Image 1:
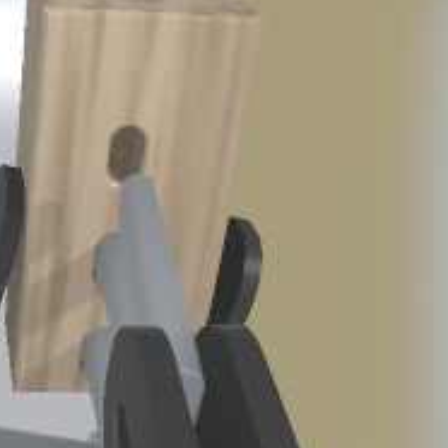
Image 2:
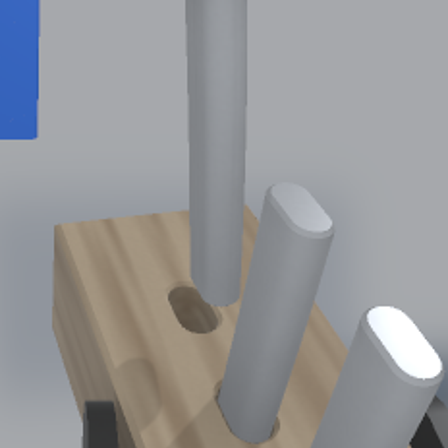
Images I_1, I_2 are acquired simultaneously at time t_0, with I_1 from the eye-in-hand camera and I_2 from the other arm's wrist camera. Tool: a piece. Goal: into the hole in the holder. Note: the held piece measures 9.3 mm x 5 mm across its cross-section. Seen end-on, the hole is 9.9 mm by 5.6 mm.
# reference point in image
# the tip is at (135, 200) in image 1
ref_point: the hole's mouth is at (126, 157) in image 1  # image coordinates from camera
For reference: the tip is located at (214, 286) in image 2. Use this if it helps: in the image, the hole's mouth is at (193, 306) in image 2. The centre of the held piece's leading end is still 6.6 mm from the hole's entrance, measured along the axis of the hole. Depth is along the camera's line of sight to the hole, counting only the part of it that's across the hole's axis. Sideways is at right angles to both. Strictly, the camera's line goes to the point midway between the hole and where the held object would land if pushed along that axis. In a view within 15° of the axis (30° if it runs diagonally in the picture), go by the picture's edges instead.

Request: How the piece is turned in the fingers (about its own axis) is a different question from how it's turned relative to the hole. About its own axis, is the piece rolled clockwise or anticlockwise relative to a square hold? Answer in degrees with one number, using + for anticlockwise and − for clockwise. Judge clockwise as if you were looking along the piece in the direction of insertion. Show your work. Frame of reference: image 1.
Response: Across its tip, its midline runs from (122, 199) to (149, 202)
Square in the fingers, that would run from (122, 200) to (149, 201)
So it's rolled about 2° clockwise
Final answer: -2
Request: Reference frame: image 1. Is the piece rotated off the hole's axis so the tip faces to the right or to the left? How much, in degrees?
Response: 4 degrees right
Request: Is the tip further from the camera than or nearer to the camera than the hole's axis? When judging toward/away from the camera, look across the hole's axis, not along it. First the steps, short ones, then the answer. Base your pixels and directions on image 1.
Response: Image 1: tip at (135, 200), hole at (126, 157)
Image 2: tip at (214, 286), hole at (193, 306)
Let g be the gap along the axis, d the offset away from image 1's camera, and s the offset to the right in image 1
s ≈ -1.1 mm
In image 1 it looks 6.5 mm out along the axis: 0.49 g + 0.87 d + 0.01 s = 6.5
In image 2 it looks 2.9 mm out along the axis: 0.76 g - 0.4 d + 0.52 s = 2.9
Solving: g = 6.6 mm, d = 3.8 mm
Final answer: Further
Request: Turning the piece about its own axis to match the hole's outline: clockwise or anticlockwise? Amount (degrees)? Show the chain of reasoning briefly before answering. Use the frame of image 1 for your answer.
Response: Across its tip, its midline runs from (122, 199) to (149, 202)
Matched to the hole, that would run from (122, 200) to (149, 201)
So it's rolled about 2° clockwise
Final answer: 2 degrees anticlockwise
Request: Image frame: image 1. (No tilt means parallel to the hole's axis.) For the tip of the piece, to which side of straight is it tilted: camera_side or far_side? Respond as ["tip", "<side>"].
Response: ["tip", "far_side"]
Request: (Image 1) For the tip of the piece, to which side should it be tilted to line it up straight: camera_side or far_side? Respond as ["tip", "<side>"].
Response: ["tip", "camera_side"]
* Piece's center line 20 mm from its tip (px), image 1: (149, 266)
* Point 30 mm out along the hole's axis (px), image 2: (226, 109)
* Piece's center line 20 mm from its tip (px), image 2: (216, 147)
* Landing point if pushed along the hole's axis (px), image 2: (206, 324)
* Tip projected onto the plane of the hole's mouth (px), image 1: (127, 179)
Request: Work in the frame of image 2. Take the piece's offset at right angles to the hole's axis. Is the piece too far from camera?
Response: No
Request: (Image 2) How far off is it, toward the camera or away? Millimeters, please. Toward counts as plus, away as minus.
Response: +3.1 mm
